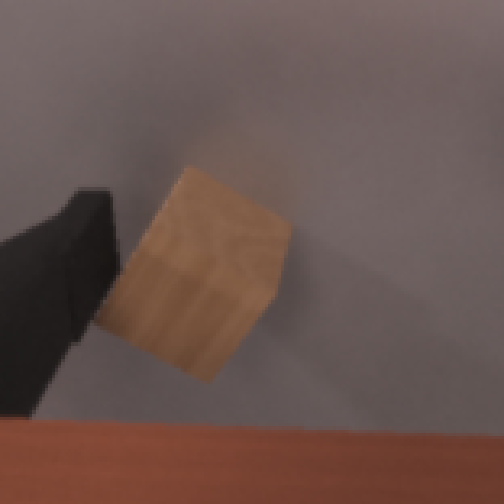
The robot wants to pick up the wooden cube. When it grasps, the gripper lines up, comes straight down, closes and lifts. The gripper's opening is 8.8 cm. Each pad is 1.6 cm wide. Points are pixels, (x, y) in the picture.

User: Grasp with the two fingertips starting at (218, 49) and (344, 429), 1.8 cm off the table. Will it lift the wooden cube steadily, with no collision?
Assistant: No.
